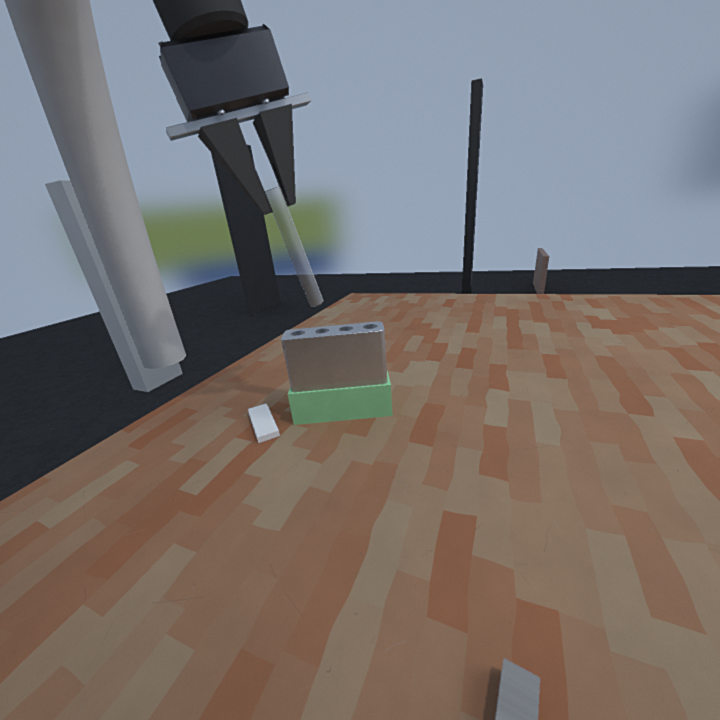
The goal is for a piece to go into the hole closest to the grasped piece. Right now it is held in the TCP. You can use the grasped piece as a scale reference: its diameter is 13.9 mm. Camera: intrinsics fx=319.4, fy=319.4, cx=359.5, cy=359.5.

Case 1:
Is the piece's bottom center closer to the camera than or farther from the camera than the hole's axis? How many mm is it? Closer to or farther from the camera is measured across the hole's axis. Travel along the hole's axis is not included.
Can't tell exactly from this view: somewhere between 10.0 mm closer and 3.0 mm farther. I'd look again from closer, or from another side.
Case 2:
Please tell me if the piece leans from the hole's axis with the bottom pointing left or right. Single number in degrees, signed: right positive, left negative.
+13.0
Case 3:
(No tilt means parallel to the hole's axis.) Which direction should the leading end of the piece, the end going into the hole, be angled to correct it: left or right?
left
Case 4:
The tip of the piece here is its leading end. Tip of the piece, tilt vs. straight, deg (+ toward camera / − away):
-4.0°
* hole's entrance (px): x=321, y=330
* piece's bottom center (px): x=316, y=303
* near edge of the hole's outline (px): x=322, y=333
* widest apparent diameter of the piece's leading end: 13 px
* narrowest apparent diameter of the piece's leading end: 4 px
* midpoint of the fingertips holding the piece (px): x=280, y=209
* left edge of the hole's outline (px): x=314, y=331
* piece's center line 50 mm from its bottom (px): x=297, y=253
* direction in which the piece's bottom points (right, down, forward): [0.29, 0.82, 0.48]
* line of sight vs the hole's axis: 71.7 deg
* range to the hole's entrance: 32.7 cm
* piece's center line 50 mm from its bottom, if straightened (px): x=309, y=250
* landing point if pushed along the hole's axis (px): x=320, y=330
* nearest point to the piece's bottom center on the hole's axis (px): x=318, y=304
